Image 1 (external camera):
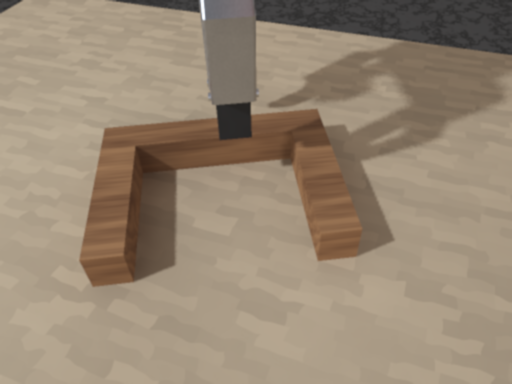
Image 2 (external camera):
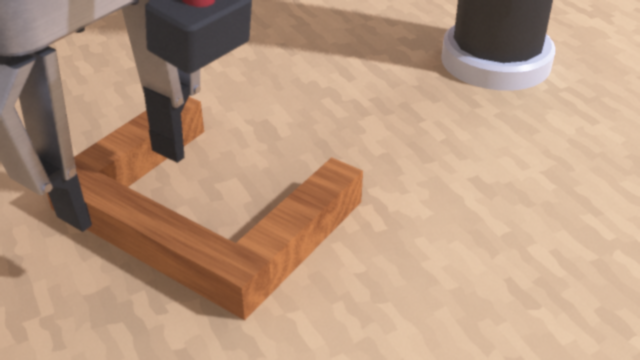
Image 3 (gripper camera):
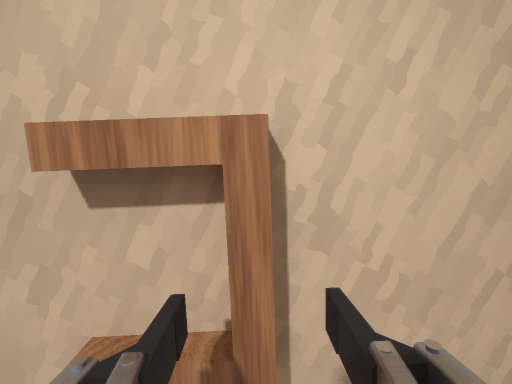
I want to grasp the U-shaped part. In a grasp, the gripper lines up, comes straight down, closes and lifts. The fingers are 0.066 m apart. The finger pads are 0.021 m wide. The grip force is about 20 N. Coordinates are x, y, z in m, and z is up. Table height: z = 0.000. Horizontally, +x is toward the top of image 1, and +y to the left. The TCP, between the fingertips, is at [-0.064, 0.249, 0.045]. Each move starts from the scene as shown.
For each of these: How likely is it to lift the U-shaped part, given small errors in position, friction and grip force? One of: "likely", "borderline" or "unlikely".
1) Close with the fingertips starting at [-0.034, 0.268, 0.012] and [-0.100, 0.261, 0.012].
likely
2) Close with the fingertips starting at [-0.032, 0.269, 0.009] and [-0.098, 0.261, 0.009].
likely
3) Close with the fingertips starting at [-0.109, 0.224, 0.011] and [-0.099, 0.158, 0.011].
likely
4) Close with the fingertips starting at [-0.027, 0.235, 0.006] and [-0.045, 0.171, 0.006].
unlikely
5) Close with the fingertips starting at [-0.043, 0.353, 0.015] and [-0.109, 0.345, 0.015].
unlikely
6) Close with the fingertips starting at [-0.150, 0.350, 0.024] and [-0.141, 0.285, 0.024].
likely
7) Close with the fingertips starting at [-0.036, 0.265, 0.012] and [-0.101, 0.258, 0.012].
likely
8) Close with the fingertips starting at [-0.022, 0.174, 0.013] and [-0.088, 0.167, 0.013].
unlikely
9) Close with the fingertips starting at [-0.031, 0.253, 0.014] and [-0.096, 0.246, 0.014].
likely
